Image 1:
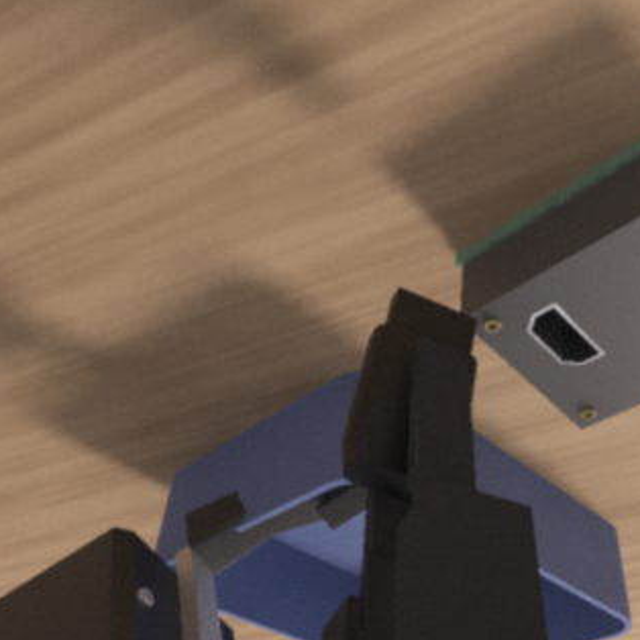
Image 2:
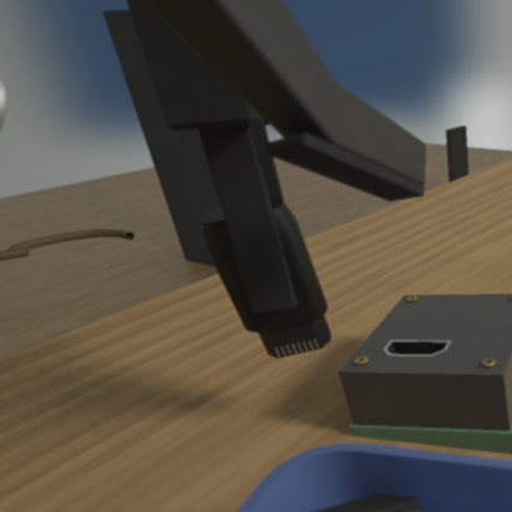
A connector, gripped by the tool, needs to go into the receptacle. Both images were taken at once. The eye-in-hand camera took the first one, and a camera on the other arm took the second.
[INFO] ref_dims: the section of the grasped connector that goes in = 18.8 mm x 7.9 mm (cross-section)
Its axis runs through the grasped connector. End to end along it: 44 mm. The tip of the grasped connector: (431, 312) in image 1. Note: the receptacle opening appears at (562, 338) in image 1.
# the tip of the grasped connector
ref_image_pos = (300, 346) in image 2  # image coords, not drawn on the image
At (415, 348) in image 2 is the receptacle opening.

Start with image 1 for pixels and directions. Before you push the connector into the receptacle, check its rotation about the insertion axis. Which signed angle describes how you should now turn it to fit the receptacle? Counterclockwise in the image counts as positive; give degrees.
-24°
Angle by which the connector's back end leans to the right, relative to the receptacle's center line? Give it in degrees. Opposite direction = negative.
-6
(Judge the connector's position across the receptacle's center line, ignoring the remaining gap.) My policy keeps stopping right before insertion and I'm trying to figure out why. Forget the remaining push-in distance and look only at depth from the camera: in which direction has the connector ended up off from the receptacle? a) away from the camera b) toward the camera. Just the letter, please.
b
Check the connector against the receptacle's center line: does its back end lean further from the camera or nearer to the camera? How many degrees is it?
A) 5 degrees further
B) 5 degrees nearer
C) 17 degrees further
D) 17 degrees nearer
A
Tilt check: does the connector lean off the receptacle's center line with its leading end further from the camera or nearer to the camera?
Nearer
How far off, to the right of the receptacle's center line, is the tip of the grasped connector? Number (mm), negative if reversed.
-29.9
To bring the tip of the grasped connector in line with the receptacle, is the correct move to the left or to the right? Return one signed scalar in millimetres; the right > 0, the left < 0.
29.9
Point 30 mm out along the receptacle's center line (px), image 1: (570, 438)
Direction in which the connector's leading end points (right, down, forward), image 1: [0.16, -0.78, 0.61]
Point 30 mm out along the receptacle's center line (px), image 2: (397, 258)
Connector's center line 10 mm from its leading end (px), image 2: (288, 319)
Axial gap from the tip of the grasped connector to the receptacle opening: 7.8 mm
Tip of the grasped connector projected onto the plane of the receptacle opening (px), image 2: (307, 368)
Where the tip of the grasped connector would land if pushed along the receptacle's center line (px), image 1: (433, 288)
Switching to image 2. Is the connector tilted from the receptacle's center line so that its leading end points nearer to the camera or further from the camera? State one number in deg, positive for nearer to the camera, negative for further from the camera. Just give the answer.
-7
